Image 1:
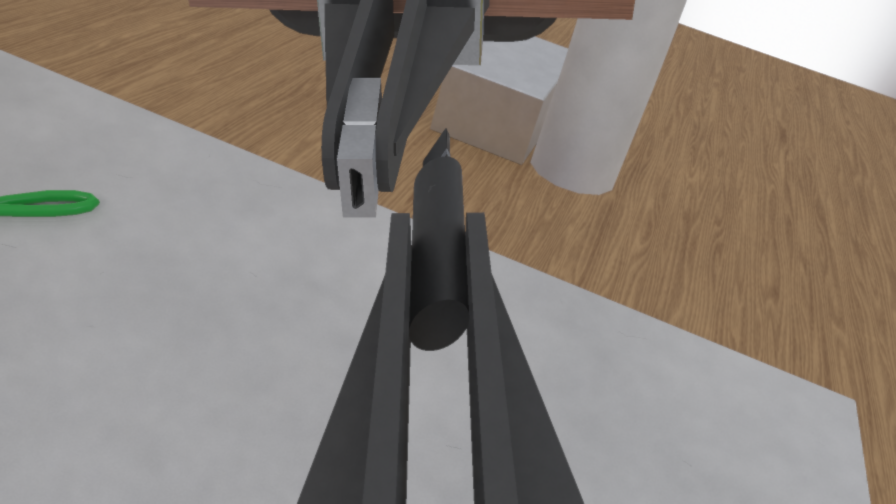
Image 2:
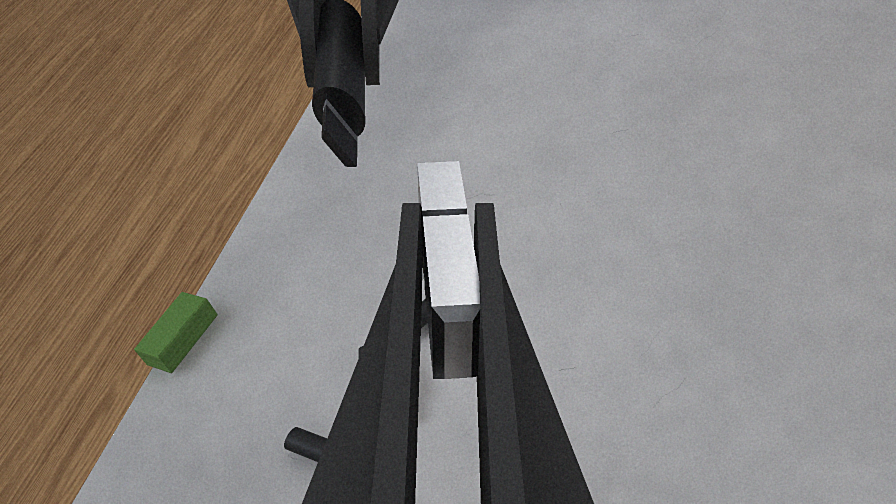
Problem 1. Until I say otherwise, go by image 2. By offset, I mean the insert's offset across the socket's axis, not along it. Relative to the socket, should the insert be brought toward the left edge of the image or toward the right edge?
It should be brought toward the right edge.
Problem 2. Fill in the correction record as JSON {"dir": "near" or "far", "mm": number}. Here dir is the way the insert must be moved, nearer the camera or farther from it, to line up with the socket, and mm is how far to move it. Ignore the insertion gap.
{"dir": "far", "mm": 9.0}
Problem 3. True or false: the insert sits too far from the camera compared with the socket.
False
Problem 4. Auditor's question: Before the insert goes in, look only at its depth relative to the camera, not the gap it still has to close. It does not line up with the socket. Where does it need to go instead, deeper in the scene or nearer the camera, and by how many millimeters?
Deeper in the scene, 9.0 mm
